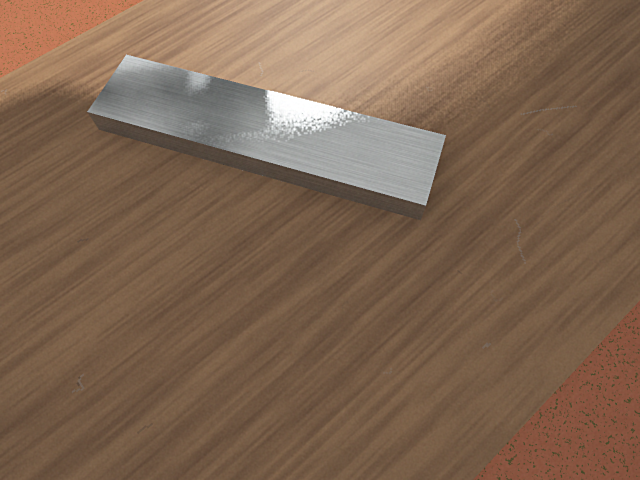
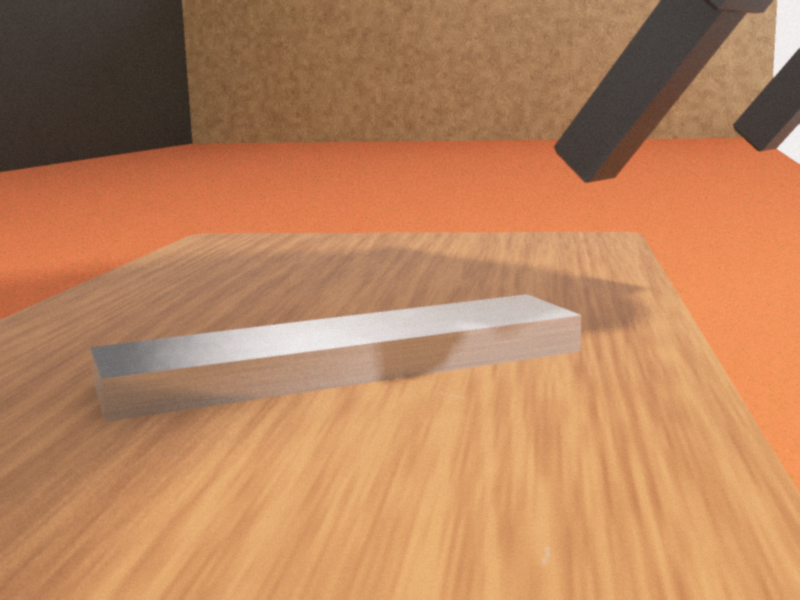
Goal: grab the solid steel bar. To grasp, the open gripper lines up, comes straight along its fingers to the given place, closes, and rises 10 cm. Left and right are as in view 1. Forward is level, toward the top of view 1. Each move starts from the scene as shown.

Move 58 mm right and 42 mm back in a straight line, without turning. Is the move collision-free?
Yes

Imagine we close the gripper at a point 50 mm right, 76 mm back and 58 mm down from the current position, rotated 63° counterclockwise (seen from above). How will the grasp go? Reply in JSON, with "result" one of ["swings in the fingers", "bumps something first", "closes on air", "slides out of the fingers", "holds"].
{"result": "holds"}

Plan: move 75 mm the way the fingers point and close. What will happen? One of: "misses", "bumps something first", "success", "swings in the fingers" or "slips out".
slips out
